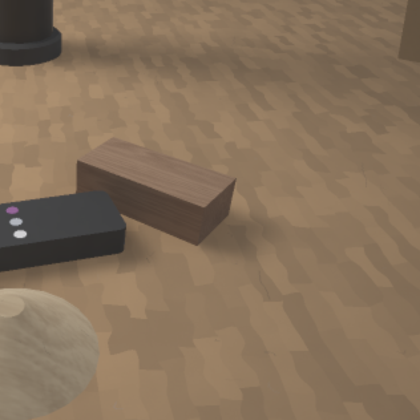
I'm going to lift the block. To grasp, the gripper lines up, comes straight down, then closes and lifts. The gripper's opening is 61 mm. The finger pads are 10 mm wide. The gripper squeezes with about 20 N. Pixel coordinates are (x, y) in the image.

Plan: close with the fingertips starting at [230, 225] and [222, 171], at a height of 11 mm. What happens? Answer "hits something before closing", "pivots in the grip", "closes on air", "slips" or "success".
slips
